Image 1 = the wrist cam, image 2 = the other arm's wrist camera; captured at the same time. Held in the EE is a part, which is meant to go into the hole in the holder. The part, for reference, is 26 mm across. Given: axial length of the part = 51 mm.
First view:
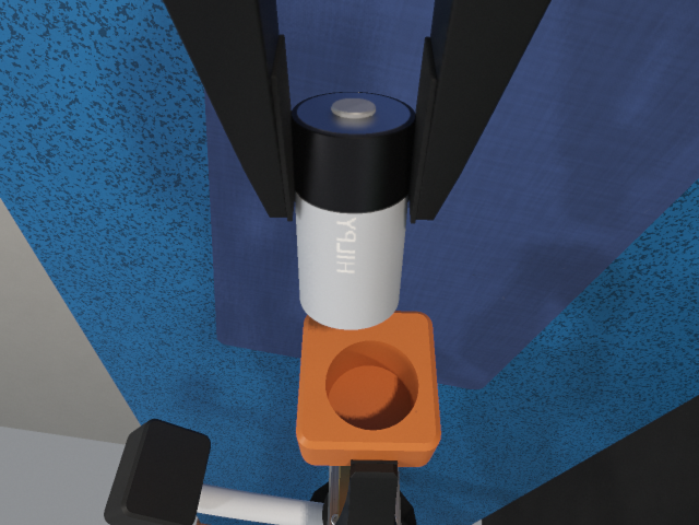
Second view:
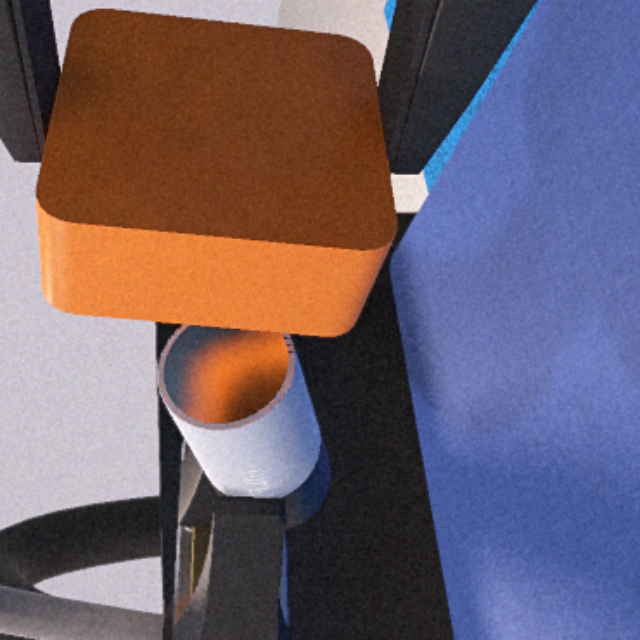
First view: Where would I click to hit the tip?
[349, 296]
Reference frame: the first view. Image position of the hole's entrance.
[372, 383]
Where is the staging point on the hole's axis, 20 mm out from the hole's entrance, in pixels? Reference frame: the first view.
[375, 356]
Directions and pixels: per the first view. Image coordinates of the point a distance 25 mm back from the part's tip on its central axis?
[351, 215]
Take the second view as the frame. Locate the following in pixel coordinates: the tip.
[225, 364]
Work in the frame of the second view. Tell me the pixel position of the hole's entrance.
[183, 210]
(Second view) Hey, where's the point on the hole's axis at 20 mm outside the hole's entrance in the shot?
[173, 284]
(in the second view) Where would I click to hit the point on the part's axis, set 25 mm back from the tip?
[251, 425]
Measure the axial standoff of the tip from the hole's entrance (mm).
33.3
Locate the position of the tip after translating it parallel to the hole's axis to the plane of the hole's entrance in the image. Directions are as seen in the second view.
[253, 253]
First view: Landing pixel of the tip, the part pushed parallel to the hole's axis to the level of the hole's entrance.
[348, 349]
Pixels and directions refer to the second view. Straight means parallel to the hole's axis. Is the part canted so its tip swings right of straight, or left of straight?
Left
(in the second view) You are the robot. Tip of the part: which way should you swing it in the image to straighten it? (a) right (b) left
a
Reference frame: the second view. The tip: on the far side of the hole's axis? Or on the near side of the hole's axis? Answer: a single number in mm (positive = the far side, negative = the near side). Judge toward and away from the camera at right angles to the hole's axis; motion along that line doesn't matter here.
-5.8
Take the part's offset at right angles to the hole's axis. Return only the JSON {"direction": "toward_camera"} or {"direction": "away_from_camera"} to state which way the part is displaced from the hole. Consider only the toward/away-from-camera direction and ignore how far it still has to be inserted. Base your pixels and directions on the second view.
{"direction": "toward_camera"}
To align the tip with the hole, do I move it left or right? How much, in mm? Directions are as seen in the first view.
7.9 mm right
